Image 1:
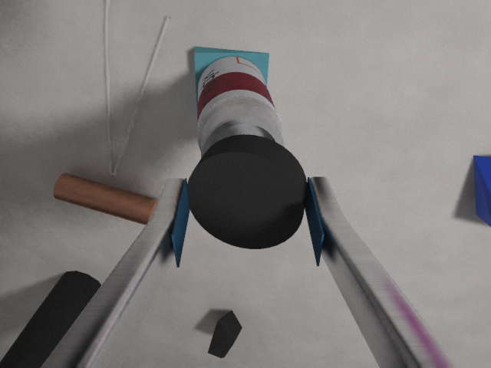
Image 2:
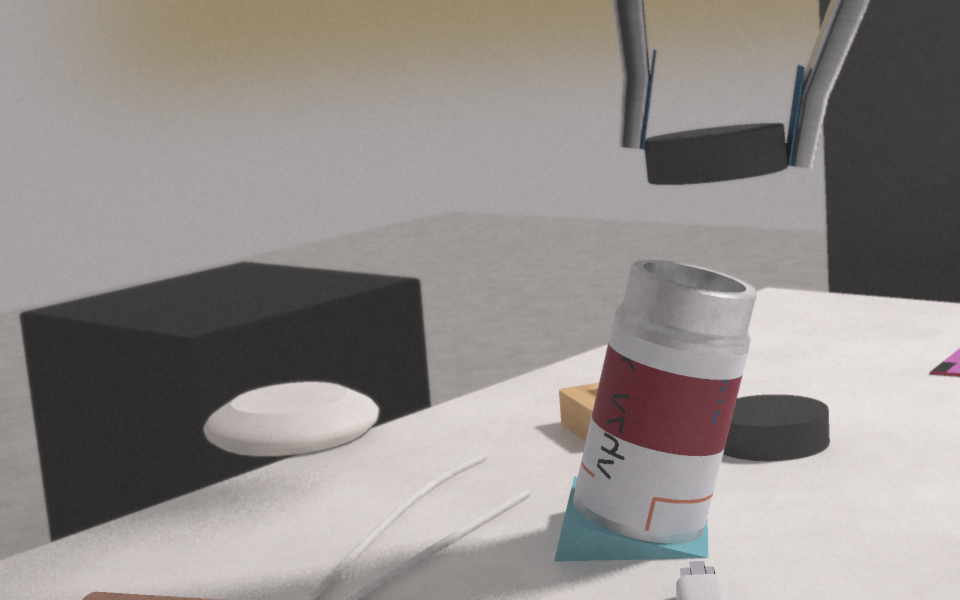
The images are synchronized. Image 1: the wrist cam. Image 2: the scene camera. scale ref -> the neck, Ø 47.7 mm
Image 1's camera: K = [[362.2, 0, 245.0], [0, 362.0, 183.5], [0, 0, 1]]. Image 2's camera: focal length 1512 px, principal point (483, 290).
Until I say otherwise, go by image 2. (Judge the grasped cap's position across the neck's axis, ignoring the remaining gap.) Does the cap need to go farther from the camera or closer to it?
Closer to the camera, by 7.9 mm.
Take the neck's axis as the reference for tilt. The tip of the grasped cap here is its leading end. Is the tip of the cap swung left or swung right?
It's swung right.
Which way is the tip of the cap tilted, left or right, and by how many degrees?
Right, 19 degrees
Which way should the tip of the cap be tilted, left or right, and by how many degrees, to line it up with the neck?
Left, 19 degrees
